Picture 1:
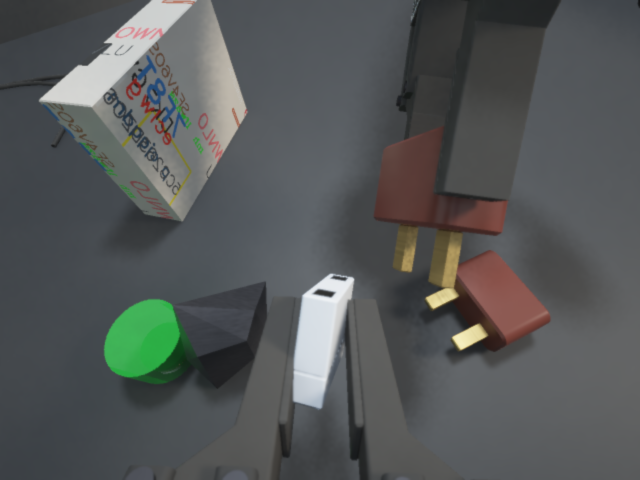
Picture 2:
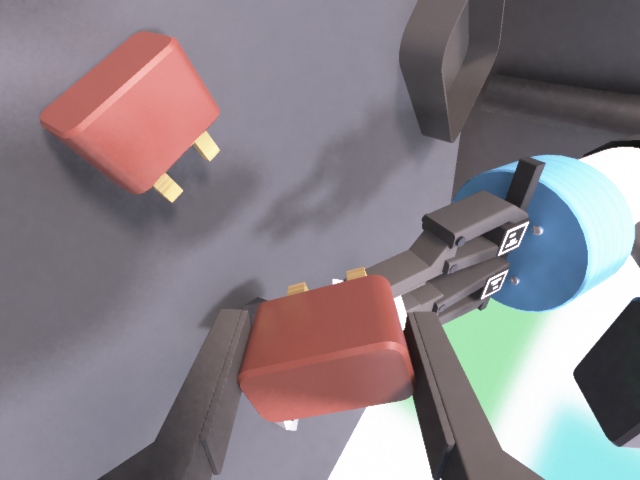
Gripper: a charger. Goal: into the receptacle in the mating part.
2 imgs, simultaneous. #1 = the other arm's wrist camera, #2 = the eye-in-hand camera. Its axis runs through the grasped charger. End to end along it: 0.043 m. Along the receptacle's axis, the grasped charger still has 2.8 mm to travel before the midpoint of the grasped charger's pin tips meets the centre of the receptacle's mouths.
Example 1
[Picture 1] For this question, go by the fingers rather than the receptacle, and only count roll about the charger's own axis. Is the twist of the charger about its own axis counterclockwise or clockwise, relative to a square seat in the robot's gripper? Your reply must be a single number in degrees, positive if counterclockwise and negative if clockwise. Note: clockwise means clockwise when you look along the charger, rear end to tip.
19
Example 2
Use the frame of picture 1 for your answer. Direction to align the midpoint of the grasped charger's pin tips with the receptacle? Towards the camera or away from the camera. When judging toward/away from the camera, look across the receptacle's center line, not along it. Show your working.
Picture 1: tip at (419, 277), receptacle at (332, 284)
Picture 2: tip at (327, 280), receptacle at (369, 329)
Let g be the gap along the axis, d the offset away from picture 1's camera, and s the offset to the right in picture 1
s ≈ 24.3 mm
In picture 1 it looks 6.5 mm out along the axis: 0.98 g + 0.2 d - 0.03 s = 6.5
In picture 2 it looks -12.6 mm across the axis (right is positive): -0.94 d + 0.33 s = -12.6
Solving: g = 2.9 mm, d = 21.9 mm
=> towards
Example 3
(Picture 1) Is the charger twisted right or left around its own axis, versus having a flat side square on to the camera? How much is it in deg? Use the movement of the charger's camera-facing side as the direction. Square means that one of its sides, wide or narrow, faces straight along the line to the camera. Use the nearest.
34° right
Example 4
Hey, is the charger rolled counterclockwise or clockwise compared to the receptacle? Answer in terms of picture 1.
counterclockwise
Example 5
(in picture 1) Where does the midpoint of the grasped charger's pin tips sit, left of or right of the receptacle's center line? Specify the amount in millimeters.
24.3 mm right
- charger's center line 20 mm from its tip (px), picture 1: (429, 216)
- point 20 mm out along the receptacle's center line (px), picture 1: (343, 211)
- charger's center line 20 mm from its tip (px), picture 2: (326, 320)
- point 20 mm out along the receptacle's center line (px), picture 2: (376, 371)
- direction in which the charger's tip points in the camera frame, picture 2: [0.02, -0.51, 0.86]
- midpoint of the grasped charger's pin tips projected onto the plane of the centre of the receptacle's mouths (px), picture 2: (327, 275)
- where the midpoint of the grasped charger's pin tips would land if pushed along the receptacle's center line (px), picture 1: (417, 285)
